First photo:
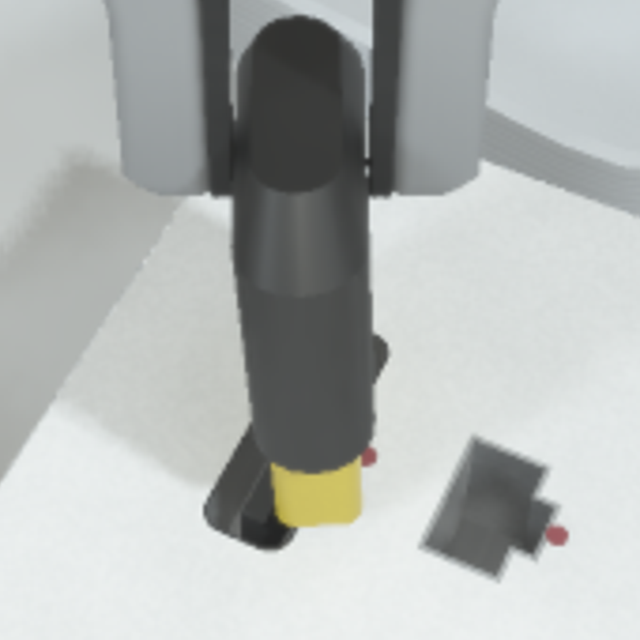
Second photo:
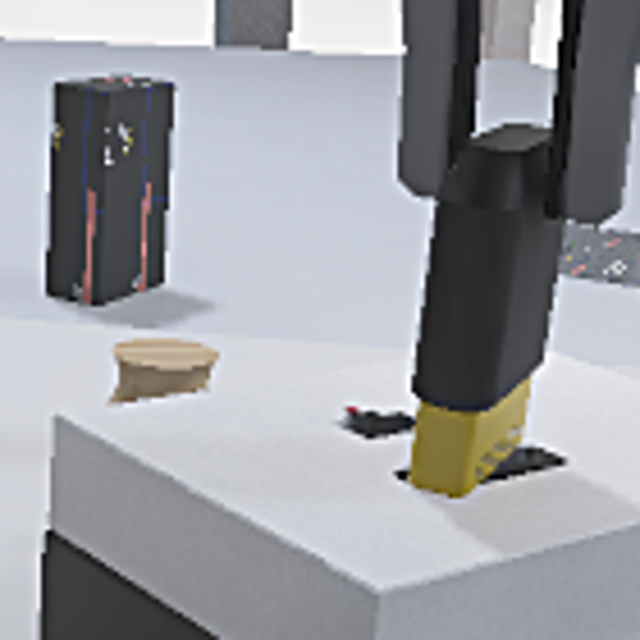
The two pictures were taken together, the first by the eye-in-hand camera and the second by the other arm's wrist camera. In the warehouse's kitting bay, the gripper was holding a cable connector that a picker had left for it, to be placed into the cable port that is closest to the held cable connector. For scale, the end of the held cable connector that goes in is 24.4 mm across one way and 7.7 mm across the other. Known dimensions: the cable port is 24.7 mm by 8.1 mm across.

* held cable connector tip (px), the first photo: [318, 412]
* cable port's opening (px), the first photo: [299, 429]
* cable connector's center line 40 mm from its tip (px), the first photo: [297, 118]
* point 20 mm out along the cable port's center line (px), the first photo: [301, 307]
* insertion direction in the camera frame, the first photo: [-0.01, 0.61, 0.79]
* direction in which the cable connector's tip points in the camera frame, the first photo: [0.05, 0.65, 0.76]
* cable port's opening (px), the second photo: [483, 467]
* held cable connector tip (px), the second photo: [467, 461]
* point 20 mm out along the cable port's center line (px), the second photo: [499, 315]
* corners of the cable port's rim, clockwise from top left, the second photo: [389, 473], [526, 444], [572, 462], [434, 494]
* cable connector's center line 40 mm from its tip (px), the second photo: [512, 152]
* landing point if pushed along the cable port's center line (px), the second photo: [466, 467]
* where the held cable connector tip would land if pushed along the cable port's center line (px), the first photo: [318, 417]
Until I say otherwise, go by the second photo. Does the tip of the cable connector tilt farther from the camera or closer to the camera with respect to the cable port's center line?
farther
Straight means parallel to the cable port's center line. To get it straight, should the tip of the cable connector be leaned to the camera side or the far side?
Lean it 4° to the camera side.
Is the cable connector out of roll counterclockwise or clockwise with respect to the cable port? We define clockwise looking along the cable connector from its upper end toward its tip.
counterclockwise
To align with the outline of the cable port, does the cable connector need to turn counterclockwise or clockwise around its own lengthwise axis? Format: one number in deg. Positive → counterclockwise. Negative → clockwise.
-26
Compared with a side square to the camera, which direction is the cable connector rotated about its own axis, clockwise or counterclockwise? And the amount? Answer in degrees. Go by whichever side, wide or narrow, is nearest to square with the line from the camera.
clockwise, 17 deg
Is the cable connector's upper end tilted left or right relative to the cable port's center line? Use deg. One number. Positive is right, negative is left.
+2
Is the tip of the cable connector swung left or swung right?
It's swung left.
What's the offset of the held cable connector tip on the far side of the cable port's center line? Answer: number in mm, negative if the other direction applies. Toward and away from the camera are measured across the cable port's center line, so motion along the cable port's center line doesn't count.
-0.6
